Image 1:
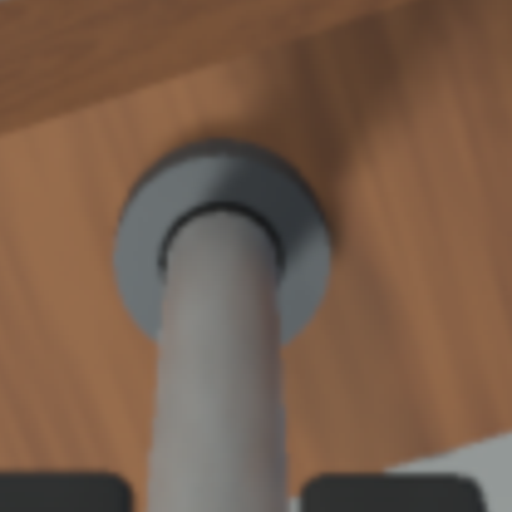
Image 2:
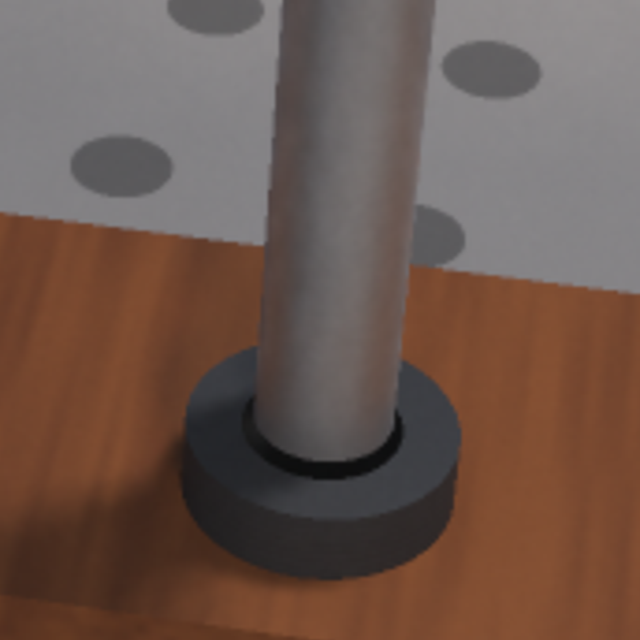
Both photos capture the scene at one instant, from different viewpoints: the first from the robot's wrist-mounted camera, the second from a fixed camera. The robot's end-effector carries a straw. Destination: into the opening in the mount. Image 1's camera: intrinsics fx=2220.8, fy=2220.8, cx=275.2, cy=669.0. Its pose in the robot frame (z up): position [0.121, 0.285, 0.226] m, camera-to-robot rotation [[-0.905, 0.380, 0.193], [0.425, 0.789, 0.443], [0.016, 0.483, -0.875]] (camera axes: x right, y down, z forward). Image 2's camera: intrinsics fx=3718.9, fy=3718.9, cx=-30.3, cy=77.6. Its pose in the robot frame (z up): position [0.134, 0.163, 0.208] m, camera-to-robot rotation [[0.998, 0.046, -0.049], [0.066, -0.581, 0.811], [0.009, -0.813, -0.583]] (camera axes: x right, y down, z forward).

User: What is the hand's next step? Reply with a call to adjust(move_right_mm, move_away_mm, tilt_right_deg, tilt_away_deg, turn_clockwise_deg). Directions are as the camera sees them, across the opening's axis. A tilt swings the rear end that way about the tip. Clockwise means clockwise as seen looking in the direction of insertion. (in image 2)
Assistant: adjust(0.0, 0.0, 0, 0, 0)
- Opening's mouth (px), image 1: [221, 262]
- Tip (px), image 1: [221, 266]
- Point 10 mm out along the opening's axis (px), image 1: [221, 306]
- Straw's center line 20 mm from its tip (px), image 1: [220, 360]
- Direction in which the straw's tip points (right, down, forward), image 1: [-0.02, -0.48, 0.88]
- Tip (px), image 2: [323, 415]
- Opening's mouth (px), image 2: [322, 425]
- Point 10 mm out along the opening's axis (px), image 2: [333, 296]
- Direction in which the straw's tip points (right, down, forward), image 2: [-0.01, 0.81, 0.58]
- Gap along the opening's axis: 0.9 mm
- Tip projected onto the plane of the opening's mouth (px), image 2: [322, 425]
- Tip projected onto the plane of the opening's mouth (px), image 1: [221, 262]
